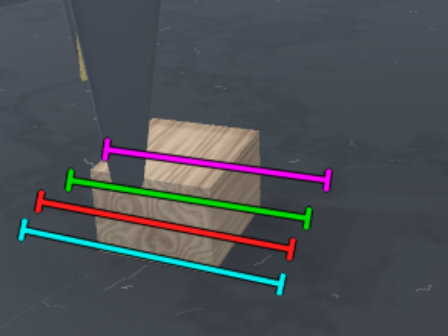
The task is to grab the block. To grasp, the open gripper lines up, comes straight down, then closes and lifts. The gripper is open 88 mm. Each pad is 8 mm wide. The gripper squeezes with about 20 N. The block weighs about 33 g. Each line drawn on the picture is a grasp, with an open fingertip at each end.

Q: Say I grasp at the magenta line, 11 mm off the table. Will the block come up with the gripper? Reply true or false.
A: false
